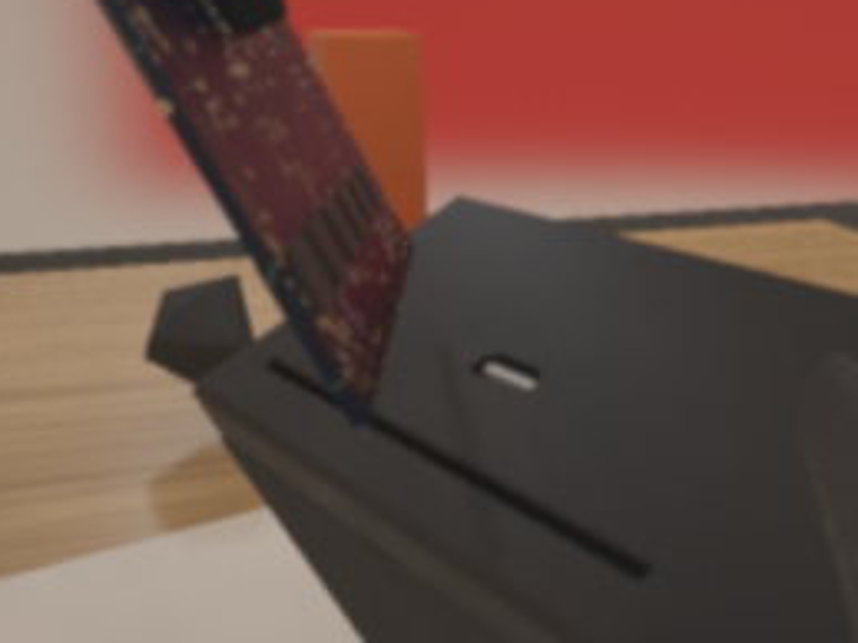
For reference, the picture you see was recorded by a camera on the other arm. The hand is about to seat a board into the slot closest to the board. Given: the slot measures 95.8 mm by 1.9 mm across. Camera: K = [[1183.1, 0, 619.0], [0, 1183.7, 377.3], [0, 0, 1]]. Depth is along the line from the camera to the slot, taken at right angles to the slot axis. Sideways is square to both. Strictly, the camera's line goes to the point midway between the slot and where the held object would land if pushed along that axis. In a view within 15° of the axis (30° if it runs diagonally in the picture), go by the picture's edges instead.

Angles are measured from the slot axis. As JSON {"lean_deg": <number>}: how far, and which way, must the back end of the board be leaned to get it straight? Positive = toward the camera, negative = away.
{"lean_deg": 16.6}

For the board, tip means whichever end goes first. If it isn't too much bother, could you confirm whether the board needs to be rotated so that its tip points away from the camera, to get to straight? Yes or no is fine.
Yes

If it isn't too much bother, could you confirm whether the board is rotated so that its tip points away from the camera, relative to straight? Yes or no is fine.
No

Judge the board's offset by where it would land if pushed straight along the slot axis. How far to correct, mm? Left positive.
5.8 mm
